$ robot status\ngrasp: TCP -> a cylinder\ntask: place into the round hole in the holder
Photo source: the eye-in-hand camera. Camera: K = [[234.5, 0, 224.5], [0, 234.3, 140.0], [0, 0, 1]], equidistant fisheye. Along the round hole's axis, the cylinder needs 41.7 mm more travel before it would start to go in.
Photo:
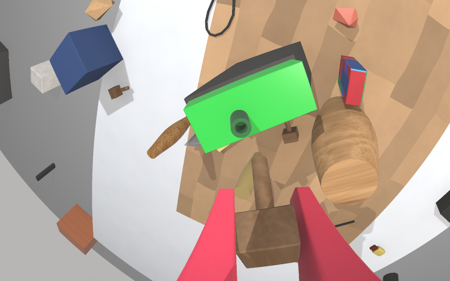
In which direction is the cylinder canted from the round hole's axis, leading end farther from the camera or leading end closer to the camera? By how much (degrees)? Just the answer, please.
21° closer
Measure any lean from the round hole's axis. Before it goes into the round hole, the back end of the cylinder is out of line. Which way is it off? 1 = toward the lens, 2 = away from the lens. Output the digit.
2
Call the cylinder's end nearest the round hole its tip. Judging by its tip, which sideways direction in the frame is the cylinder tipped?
Right
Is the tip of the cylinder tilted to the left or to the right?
The tip is tilted to the right.
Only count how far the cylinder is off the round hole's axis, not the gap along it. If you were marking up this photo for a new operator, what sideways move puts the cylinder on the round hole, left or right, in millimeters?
Left, 4.8 mm
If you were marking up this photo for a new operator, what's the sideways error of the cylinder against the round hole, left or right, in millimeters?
Right, 4.8 mm
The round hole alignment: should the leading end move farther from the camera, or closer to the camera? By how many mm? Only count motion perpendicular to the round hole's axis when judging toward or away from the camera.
0.1 mm farther
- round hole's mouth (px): (241, 128)
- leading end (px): (259, 159)
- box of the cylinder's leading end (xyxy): [253, 155, 265, 163]
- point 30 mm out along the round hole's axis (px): (245, 150)
